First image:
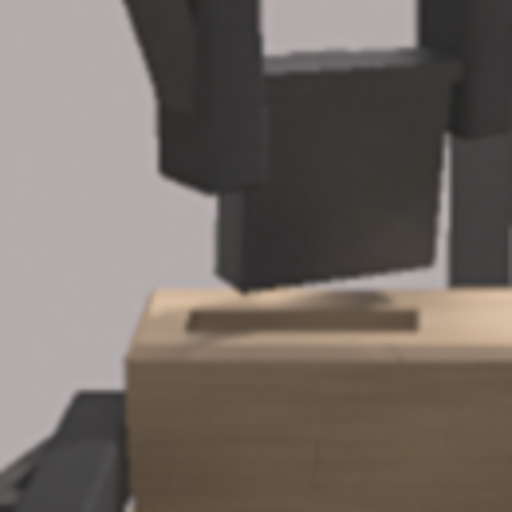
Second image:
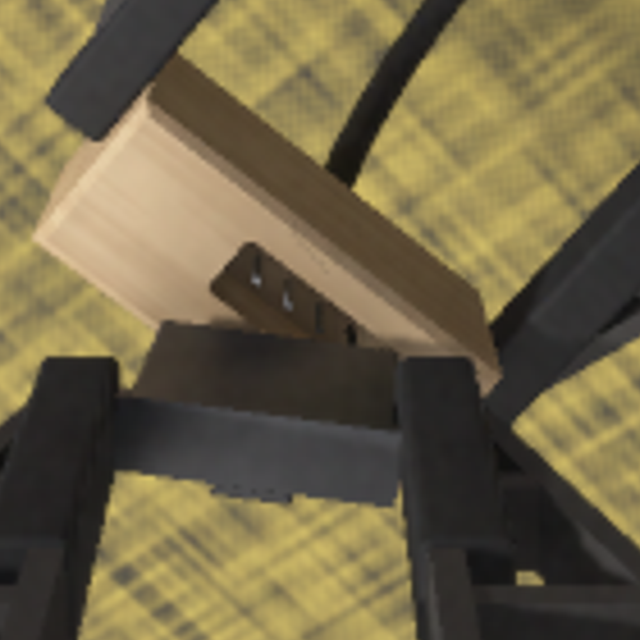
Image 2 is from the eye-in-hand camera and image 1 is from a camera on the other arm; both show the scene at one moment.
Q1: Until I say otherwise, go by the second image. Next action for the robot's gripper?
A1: Swing the gripped wire connector's rear end 3° right and 3° farther from the camera, pivoting on its leading end. Twist it 32° clockwise, as seen from its rear end. Move the gripped wire connector 0.45 cm right and 0.18 cm closer to the camera. Then guide it straight in.
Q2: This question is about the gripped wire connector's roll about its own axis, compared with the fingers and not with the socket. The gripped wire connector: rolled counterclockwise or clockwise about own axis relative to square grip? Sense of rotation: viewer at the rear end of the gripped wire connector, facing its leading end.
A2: clockwise
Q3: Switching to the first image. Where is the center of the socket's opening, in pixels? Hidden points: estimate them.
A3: (303, 320)
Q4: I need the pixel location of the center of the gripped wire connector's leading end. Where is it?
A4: (326, 271)
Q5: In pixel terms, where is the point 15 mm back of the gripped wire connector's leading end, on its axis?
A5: (335, 135)
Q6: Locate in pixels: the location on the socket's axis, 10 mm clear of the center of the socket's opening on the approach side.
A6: (301, 229)
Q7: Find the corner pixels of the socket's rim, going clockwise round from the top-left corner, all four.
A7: (191, 308), (419, 308), (420, 332), (182, 332)
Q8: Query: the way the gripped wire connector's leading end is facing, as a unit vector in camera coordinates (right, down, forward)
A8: [-0.07, 0.94, 0.33]
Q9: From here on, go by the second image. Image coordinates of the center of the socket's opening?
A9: (320, 335)
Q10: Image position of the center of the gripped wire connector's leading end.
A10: (276, 365)
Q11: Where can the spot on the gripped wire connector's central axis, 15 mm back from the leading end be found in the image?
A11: (264, 419)
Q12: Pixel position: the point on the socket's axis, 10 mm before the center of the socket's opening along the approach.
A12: (321, 372)
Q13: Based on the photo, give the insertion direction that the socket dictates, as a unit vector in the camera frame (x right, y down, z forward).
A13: [-0.03, -0.30, 0.95]
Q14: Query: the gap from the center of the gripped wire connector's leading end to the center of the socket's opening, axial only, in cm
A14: 0.39
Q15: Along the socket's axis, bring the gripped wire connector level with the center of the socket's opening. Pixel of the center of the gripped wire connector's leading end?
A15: (276, 351)
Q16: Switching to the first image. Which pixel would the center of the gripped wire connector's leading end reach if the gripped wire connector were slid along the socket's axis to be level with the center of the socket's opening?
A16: (327, 306)
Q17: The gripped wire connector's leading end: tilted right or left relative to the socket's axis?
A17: left
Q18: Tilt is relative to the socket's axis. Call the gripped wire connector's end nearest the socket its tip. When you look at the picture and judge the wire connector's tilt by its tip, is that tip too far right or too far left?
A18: The tip is too far left.
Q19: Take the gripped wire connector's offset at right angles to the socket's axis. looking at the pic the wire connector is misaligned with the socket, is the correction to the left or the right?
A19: to the left
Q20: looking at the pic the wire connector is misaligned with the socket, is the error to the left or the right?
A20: to the right
